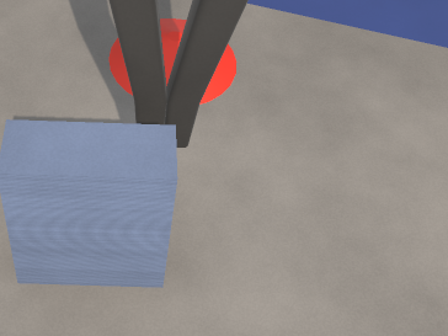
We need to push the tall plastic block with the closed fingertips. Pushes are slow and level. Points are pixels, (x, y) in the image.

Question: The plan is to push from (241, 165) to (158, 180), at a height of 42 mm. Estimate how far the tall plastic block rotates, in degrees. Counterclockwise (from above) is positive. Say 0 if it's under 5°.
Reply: 0

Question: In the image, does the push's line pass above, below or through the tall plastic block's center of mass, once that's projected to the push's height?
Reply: Through it

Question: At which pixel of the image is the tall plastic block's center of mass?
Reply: (90, 210)

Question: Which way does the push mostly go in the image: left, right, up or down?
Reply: left
